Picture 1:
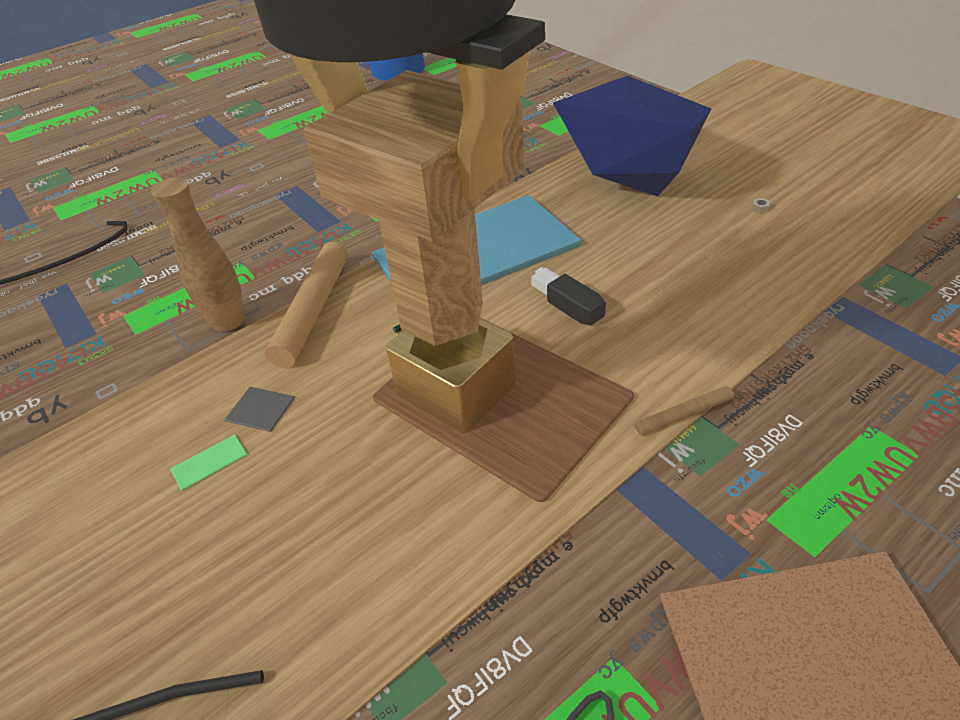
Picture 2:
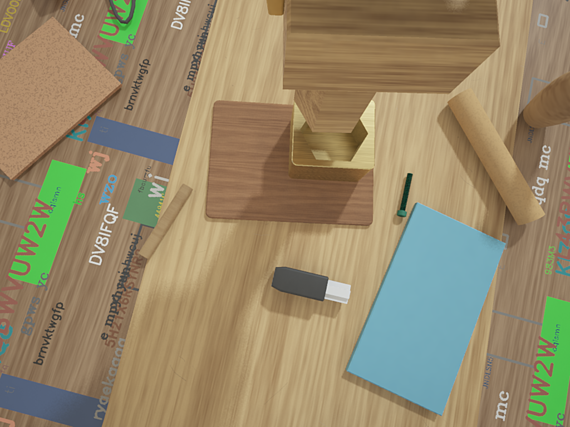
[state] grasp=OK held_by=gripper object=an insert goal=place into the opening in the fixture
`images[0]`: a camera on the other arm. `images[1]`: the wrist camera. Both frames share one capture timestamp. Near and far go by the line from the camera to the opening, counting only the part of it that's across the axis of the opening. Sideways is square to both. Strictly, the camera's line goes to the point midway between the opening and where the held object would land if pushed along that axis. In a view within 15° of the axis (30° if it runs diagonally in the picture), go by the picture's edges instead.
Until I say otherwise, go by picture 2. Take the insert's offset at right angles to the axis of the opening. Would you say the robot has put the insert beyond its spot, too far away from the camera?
Yes

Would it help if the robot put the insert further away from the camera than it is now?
No

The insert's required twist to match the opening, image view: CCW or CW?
CW

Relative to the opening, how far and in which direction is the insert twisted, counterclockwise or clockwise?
It's twisted 2.0° counterclockwise.

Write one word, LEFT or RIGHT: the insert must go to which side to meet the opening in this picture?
RIGHT

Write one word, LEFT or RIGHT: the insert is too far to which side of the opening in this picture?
LEFT
